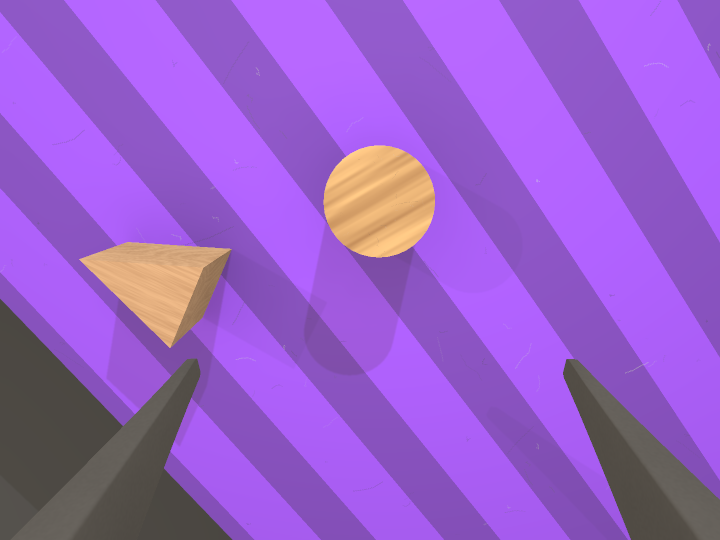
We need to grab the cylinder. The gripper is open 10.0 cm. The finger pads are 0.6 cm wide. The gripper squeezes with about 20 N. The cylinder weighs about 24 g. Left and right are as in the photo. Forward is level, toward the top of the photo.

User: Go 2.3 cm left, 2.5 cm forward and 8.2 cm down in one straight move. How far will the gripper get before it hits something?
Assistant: About 5.2 cm
